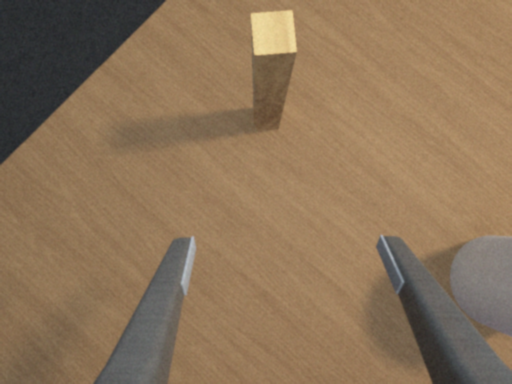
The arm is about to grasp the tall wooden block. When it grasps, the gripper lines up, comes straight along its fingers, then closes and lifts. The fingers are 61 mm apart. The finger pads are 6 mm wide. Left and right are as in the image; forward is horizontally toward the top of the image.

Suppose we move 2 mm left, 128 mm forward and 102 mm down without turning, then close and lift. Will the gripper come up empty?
No.

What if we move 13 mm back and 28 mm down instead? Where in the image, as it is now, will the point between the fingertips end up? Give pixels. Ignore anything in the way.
(279, 269)

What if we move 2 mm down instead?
(285, 241)
